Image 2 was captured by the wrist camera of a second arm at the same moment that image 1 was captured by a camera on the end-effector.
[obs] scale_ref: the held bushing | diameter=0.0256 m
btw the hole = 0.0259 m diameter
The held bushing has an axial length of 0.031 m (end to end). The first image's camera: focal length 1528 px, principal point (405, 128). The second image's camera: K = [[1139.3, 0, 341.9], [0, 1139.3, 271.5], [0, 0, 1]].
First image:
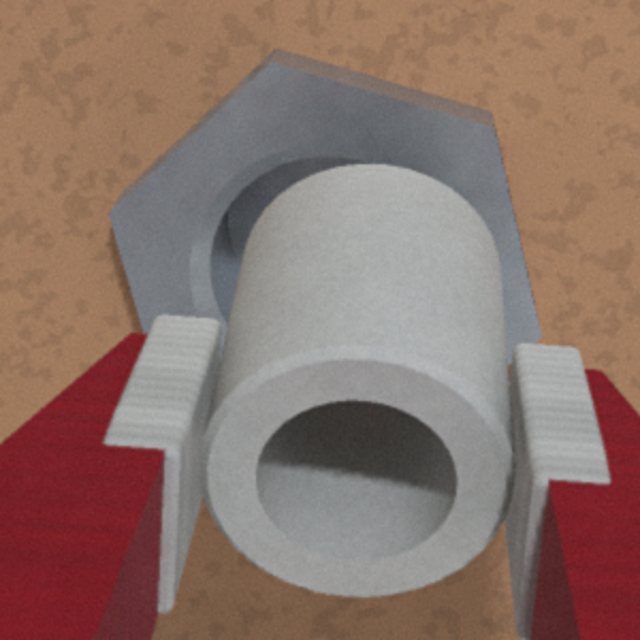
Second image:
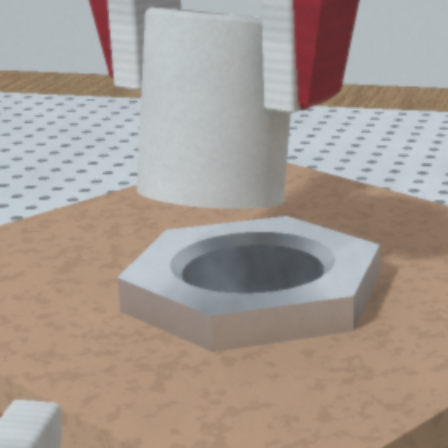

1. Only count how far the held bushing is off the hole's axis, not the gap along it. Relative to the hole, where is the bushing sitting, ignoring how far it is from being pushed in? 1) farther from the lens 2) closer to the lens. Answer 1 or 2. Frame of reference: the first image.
2
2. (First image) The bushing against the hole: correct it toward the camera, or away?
away
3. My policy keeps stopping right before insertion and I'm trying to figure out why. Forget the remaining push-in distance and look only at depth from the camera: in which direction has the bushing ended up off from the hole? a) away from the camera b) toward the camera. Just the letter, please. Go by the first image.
b
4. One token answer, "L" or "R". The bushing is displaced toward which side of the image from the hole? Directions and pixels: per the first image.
R
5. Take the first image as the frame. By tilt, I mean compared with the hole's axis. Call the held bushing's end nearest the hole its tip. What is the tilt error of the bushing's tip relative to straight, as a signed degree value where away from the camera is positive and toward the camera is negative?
-11°
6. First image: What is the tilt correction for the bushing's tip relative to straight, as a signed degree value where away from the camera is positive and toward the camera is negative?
+11°
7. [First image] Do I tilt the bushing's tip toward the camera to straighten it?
No.
